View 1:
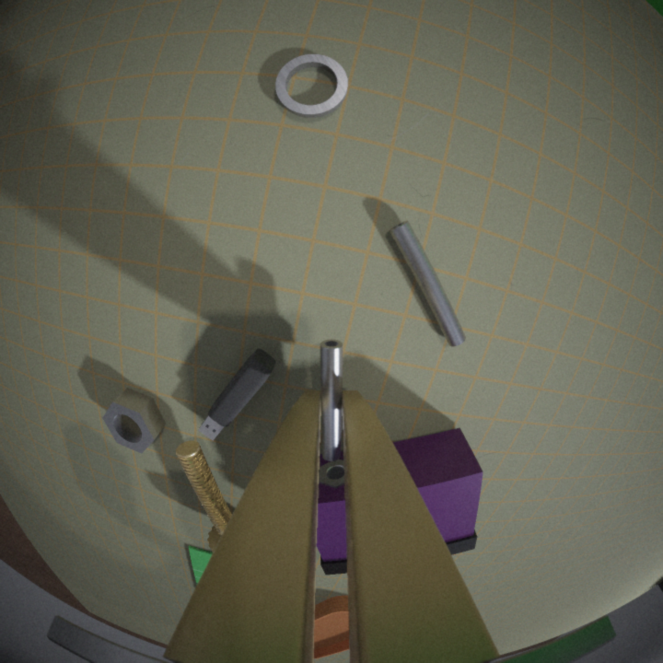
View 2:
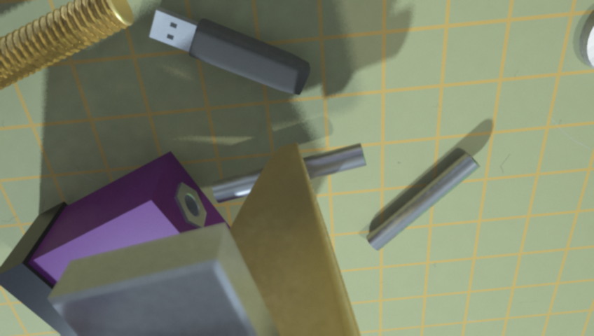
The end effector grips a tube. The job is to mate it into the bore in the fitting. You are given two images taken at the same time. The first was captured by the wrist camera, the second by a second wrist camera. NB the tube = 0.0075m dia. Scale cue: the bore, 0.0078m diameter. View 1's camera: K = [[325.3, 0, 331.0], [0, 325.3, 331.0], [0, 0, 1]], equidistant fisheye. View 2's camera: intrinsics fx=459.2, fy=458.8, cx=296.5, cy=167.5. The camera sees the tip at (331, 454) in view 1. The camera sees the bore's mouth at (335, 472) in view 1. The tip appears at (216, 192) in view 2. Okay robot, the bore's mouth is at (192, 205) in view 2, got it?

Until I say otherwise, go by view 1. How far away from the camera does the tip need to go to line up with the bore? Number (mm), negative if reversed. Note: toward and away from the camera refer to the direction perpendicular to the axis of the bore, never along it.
-1
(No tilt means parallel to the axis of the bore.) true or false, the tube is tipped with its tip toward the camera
false
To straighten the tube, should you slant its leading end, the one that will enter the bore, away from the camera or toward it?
toward
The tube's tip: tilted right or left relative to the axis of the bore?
left
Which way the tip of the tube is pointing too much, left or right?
It points too much to the left.
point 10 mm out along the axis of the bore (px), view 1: (331, 455)
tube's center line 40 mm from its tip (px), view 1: (331, 369)
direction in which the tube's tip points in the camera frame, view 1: [0.00, 0.92, 0.39]
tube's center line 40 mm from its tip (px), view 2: (334, 161)
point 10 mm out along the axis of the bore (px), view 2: (217, 192)
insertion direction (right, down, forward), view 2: [-0.88, 0.43, 0.20]
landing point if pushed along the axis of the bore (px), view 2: (192, 203)
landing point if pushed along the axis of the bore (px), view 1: (335, 471)
